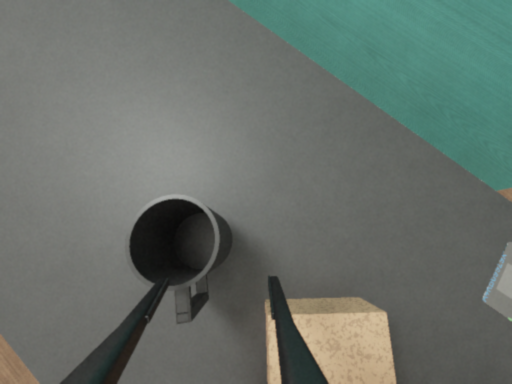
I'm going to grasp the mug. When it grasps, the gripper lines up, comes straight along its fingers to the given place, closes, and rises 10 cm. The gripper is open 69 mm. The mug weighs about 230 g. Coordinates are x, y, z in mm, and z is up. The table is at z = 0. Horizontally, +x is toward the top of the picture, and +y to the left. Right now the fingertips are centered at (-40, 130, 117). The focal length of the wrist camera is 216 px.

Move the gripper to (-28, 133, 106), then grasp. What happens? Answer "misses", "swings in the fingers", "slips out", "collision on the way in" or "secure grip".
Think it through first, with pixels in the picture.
Open fingertips: (172, 262) and (263, 259)
Their height above the table: 106 mm
Way in: clear.
Between the pads: nothing. They close 4 mm short of it.
Answer: misses
